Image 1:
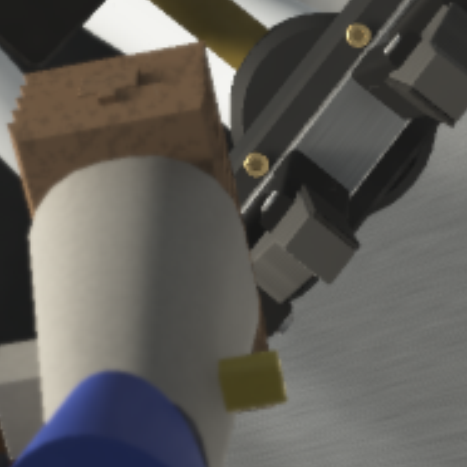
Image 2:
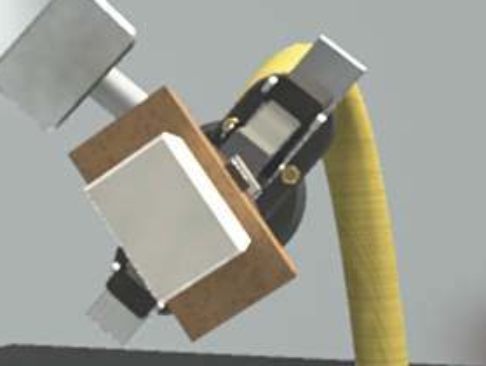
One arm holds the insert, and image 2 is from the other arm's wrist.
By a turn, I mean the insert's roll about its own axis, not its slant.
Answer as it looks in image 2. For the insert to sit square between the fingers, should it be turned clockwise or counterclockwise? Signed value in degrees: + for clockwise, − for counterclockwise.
-15.8
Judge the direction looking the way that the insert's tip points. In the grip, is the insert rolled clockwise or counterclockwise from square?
Counterclockwise
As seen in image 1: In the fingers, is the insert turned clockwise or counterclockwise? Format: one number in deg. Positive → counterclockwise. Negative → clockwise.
15.8
